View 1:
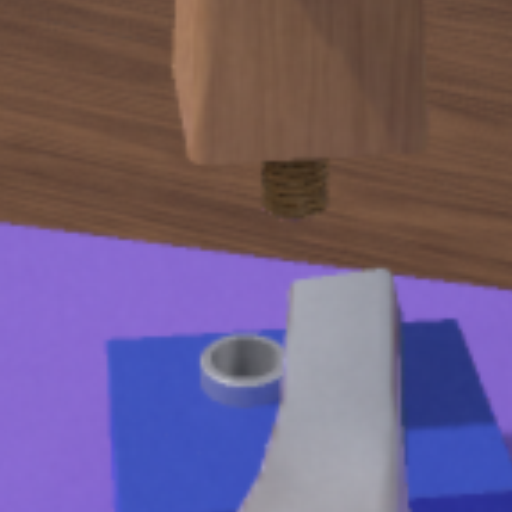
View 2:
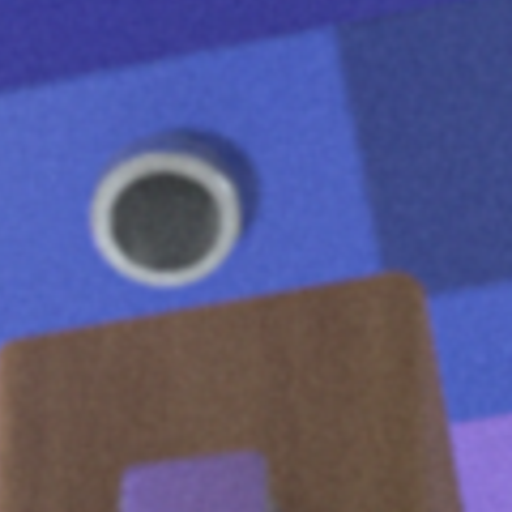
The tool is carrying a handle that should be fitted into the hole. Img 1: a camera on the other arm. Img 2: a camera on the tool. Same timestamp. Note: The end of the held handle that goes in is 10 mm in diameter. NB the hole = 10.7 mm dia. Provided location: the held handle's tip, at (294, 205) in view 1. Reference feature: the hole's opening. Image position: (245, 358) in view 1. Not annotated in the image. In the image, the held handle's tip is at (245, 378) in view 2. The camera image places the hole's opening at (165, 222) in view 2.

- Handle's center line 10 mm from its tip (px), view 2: (245, 442)
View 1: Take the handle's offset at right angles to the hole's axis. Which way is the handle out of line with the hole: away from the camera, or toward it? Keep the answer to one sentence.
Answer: It is out of line toward the camera.
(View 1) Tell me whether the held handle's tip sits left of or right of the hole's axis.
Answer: Right
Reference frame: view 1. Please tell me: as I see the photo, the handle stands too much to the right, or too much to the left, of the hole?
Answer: Too much to the right
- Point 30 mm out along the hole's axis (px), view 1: (247, 190)
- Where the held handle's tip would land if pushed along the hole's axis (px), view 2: (240, 224)
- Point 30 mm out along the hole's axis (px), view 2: (160, 388)
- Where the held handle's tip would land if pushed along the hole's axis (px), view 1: (290, 361)
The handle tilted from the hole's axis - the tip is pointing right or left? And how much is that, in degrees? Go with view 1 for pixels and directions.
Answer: 1° right
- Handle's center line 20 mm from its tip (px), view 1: (295, 82)
